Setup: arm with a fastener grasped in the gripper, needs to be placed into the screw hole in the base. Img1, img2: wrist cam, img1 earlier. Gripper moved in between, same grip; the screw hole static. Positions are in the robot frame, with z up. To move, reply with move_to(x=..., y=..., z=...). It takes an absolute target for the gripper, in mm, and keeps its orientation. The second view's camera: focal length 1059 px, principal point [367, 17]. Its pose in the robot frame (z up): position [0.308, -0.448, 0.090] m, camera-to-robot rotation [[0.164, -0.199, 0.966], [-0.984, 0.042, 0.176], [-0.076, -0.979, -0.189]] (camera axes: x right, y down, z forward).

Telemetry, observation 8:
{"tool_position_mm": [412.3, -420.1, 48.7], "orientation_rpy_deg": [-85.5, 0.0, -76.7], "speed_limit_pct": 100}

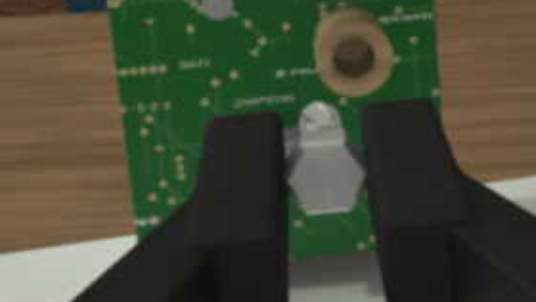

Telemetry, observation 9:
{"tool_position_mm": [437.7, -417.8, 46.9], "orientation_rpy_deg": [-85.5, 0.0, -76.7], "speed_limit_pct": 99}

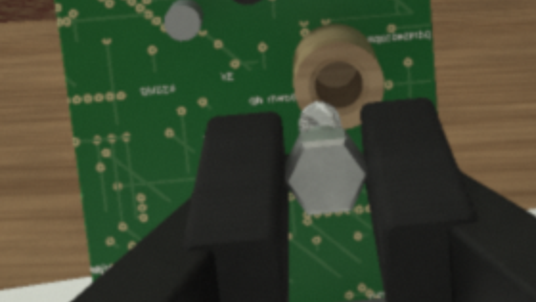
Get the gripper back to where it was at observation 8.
move_to(x=412.3, y=-420.1, z=48.7)
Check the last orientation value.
[-85.5, 0.0, -76.7]
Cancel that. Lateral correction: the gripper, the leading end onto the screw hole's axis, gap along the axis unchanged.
move_to(x=438.6, y=-421.2, z=49.4)
